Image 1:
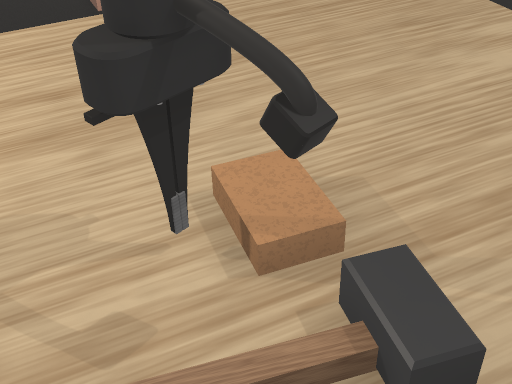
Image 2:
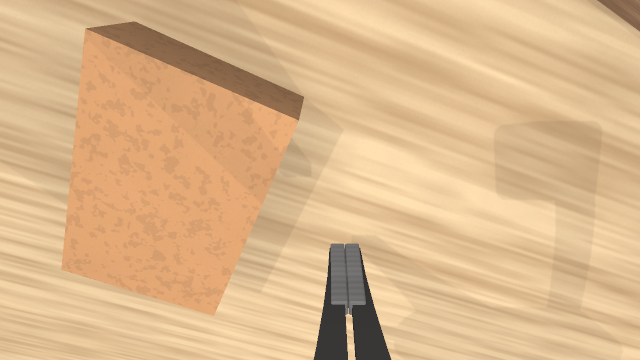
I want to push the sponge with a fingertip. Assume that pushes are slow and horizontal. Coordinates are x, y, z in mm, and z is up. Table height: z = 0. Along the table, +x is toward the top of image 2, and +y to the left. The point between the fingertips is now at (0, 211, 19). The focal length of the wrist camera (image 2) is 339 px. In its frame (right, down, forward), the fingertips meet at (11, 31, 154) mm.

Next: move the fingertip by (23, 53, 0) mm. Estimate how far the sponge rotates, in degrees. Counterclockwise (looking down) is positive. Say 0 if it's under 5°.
0
